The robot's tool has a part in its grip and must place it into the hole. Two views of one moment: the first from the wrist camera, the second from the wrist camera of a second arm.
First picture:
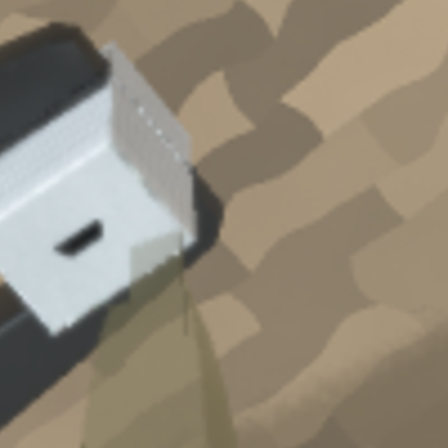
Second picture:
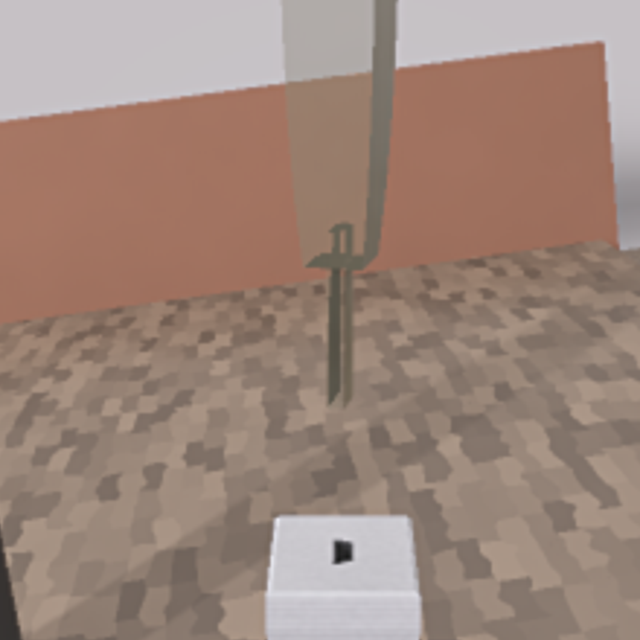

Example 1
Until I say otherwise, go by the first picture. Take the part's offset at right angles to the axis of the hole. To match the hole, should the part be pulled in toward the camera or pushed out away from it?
Pushed out
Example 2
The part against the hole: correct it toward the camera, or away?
away
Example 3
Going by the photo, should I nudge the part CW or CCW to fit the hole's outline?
Nudge it 14° CCW.
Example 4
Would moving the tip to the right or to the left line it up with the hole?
Left
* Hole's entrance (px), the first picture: [81, 240]
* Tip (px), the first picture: [158, 244]
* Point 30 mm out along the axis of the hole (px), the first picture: [71, 425]
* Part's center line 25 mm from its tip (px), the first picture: [162, 406]
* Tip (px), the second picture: [341, 402]
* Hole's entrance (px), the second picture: [343, 551]
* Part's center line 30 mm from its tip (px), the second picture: [341, 61]
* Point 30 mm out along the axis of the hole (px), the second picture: [343, 207]
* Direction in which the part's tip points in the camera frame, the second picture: [0.00, 0.96, 0.29]
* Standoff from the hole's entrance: 10.7 mm
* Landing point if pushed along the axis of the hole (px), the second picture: [341, 512]
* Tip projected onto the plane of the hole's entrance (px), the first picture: [157, 187]
